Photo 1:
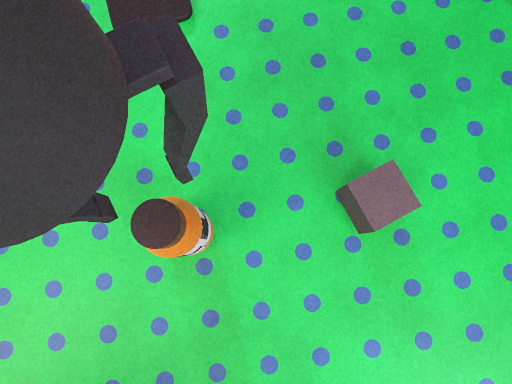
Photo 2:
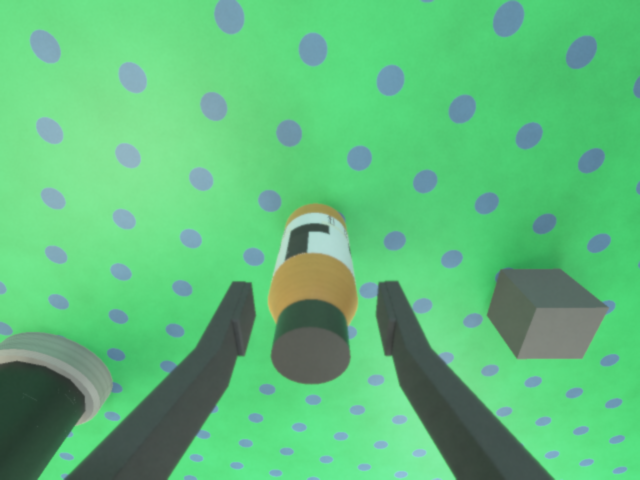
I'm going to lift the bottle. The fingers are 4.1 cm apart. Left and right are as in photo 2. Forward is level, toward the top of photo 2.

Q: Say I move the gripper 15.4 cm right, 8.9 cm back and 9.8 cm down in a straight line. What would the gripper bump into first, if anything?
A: The bottle
